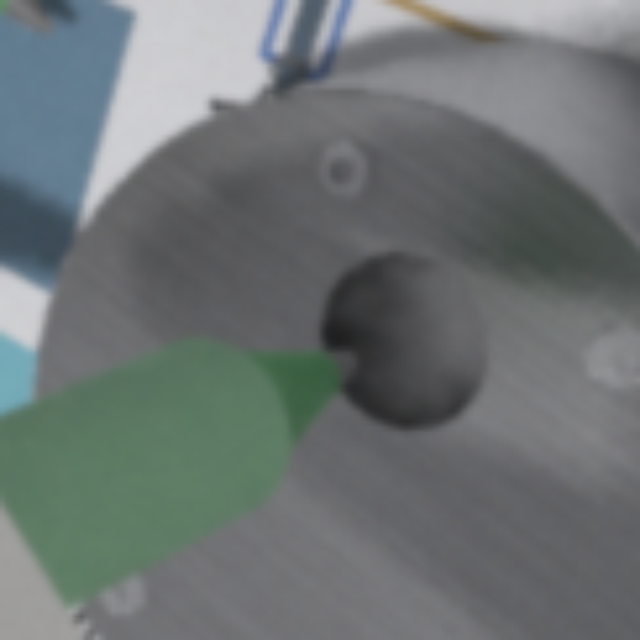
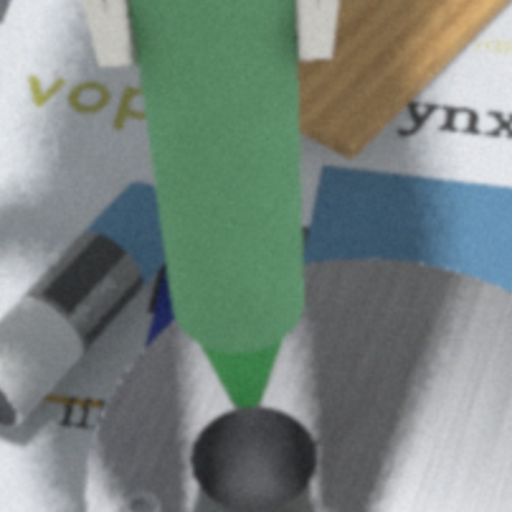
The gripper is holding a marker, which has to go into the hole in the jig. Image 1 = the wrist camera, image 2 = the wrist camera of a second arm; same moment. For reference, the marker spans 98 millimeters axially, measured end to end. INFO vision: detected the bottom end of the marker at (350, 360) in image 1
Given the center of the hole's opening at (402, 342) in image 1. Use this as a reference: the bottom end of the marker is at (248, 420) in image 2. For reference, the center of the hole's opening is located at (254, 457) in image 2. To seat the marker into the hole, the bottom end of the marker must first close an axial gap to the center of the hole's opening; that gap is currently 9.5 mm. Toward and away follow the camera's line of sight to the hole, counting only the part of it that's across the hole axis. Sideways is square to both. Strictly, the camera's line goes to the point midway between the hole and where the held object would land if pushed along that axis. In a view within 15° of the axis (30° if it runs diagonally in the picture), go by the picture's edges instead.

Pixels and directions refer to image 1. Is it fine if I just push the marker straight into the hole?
Yes. It's lined up and straight, so guide it straight in.
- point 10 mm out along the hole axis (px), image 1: (352, 366)
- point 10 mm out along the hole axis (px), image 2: (250, 415)
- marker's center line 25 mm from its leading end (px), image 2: (238, 297)
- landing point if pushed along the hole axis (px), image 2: (251, 460)
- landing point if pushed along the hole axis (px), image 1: (398, 338)
